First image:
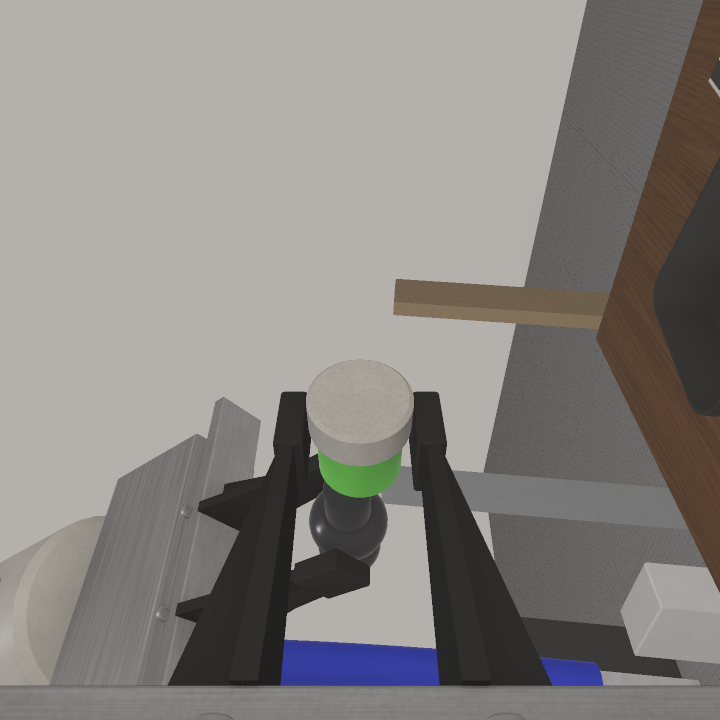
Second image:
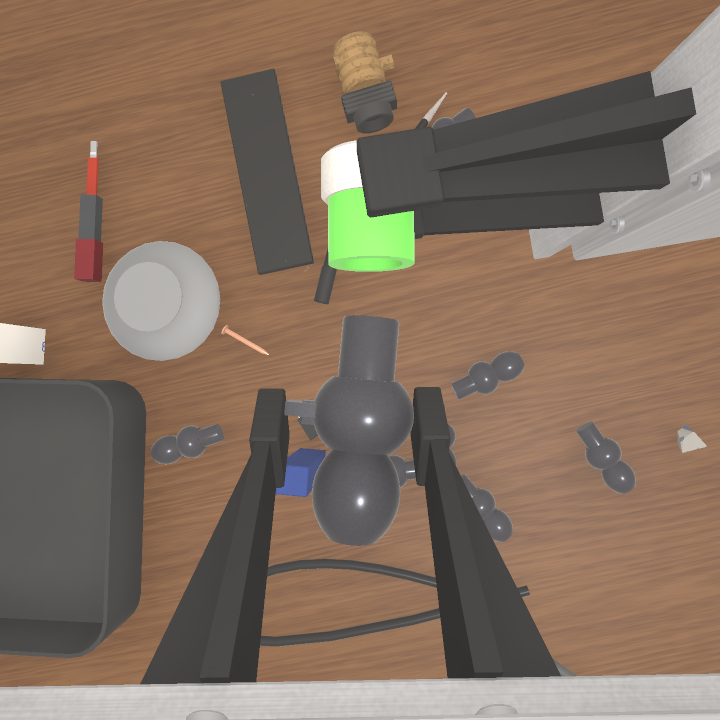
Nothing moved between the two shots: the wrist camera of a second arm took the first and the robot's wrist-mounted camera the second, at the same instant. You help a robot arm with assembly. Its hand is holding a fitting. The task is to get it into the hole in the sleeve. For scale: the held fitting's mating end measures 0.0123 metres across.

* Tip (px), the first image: [347, 487]
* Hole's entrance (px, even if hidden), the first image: [359, 461]
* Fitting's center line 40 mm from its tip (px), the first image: [349, 544]
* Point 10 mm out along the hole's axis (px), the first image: [359, 483]
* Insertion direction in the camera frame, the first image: [0.00, -0.69, -0.73]
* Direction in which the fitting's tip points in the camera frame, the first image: [0.00, -0.61, -0.79]
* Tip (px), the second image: [371, 318]
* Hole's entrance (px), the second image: [371, 264]
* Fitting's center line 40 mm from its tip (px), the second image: [355, 502]
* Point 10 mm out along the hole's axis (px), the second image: [371, 308]
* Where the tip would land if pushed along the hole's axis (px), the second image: [370, 261]
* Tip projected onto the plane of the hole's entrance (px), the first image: [346, 460]
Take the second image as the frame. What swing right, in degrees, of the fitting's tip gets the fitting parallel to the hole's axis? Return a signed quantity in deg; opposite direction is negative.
-6
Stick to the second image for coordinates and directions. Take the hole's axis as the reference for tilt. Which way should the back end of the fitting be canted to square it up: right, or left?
It should be canted right.
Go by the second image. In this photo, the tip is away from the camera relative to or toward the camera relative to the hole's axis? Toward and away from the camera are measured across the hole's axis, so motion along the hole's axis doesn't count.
Toward
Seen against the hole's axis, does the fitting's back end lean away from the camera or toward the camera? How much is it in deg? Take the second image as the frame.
0°
